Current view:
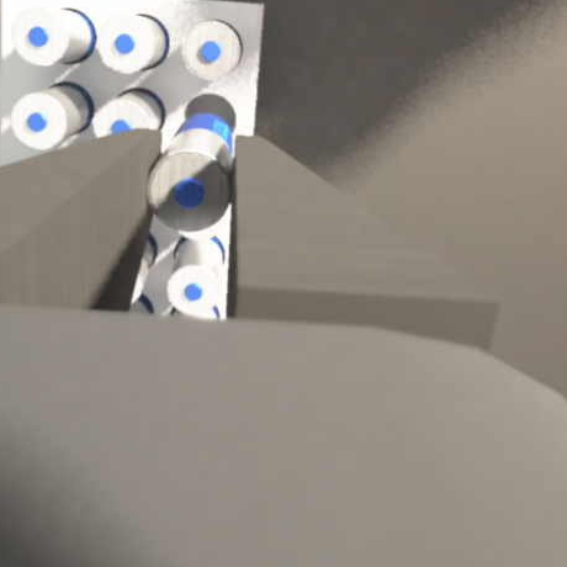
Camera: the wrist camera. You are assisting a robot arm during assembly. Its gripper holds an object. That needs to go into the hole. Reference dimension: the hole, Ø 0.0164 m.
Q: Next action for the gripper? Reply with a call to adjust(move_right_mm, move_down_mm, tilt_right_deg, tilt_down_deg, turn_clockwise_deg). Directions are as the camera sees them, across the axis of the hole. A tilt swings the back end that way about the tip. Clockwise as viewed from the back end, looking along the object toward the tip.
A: adjust(-0.1, -0.7, 0, 0, 0)
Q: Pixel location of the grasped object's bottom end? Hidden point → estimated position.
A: (204, 141)
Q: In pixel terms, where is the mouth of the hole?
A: (209, 120)
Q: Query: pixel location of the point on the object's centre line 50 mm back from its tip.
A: (189, 191)
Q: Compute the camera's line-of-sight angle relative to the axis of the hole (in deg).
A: 8°
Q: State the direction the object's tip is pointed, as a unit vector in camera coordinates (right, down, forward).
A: [0.00, -0.20, 0.98]
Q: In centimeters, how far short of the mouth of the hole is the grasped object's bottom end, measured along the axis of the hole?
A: Hard to tell from nearly end-on: about 2.70 to 4.70 cm. A look from the side would help.
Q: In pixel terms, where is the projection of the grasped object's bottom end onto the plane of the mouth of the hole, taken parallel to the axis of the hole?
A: (209, 122)
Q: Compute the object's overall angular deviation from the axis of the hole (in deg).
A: 0°
